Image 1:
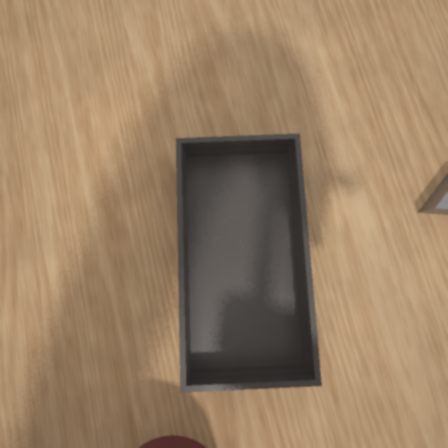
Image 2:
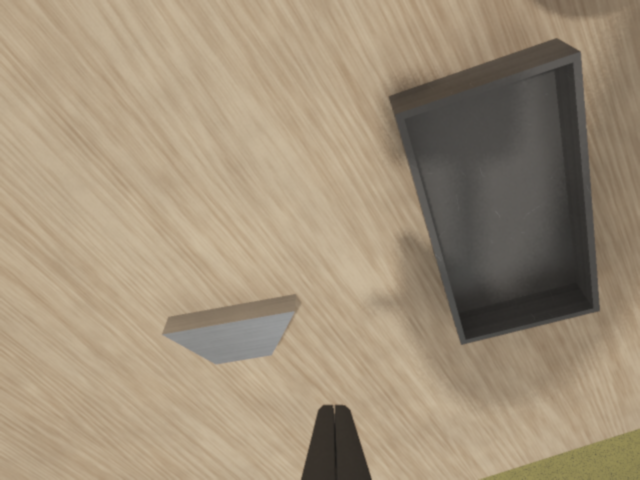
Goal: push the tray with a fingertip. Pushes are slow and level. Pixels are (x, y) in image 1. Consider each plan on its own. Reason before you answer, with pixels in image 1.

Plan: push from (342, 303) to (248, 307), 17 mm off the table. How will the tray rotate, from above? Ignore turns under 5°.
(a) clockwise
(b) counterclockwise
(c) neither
Center of mass: (242, 254)
Looking along the push, its line passes 39 mm left of the center of mass.
Pushing on the left turns it clockwise.
Answer: a

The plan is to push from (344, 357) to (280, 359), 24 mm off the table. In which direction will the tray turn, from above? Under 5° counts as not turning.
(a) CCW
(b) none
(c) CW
Center of mass: (242, 254)
Looking along the push, its line passes 73 mm left of the center of mass.
Pushing on the left turns it clockwise.
Answer: c

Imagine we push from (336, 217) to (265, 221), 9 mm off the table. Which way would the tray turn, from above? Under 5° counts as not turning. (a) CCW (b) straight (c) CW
Center of mass: (242, 254)
Looking along the push, its line passes 25 mm right of the center of mass.
Pushing on the right turns it counterclockwise.
Answer: a
